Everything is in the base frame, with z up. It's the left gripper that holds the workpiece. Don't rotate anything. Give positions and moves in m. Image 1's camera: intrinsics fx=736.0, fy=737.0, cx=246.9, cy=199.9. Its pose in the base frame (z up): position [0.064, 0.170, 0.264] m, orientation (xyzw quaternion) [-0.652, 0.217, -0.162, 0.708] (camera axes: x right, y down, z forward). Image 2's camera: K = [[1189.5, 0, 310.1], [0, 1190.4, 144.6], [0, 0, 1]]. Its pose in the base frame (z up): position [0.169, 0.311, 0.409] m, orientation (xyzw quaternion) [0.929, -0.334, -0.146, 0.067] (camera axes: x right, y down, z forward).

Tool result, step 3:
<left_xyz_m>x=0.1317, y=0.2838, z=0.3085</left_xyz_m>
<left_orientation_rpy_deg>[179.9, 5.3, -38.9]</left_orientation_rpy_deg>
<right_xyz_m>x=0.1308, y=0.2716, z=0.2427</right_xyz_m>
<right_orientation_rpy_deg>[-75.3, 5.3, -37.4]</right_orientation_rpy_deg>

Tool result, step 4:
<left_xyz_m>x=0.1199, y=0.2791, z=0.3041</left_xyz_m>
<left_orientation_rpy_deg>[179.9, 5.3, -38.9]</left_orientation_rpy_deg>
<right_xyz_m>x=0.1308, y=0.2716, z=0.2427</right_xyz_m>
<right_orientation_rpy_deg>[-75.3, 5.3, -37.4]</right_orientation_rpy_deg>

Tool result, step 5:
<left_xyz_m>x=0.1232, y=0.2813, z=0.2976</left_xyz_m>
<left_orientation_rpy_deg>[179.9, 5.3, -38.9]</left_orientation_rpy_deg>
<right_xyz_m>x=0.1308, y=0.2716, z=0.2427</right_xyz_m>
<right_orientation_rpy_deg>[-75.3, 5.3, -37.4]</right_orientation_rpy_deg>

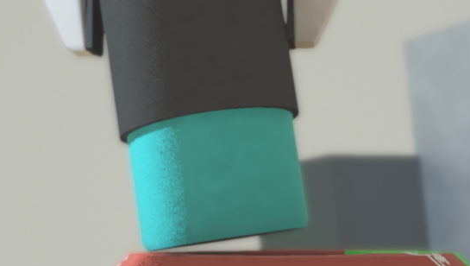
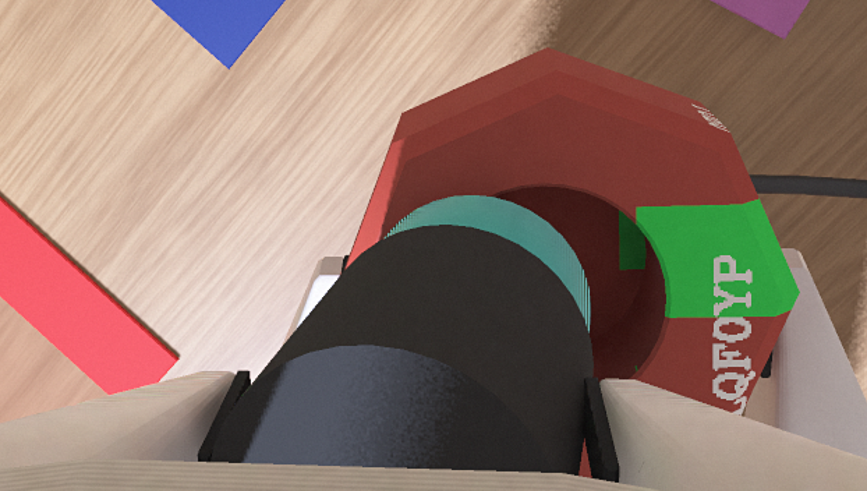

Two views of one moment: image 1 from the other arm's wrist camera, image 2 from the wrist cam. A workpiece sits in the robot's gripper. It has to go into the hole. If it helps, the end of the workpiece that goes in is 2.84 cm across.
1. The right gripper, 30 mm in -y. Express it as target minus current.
x=0.0000, y=-0.0300, z=0.0000

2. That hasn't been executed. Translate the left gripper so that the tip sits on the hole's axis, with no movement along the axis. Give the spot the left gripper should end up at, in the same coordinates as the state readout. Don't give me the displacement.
x=0.1293, y=0.2753, z=0.2968
